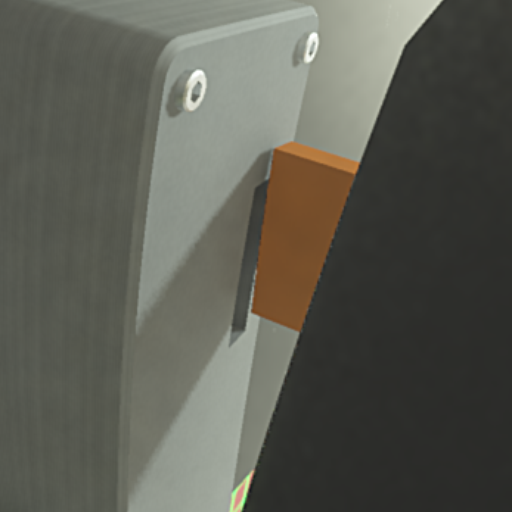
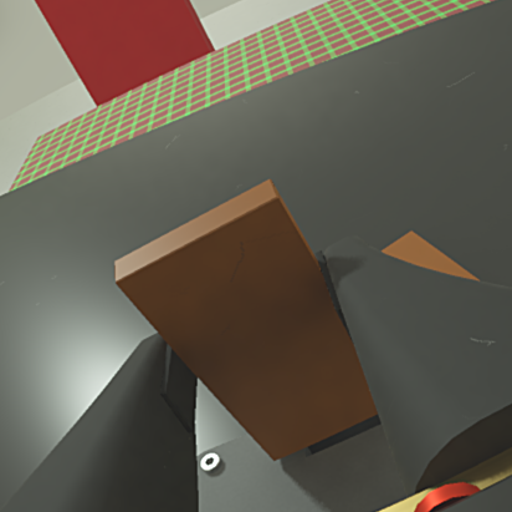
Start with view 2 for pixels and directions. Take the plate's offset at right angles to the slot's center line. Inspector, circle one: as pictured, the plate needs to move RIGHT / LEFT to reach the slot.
Right
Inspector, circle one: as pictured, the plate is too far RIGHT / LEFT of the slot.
Left
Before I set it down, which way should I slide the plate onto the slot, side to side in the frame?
Right
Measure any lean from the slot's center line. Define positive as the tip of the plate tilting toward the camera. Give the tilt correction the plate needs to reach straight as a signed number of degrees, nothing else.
6
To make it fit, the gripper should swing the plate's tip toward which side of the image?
Left
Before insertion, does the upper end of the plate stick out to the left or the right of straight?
left
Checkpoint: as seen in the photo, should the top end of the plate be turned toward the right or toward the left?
right
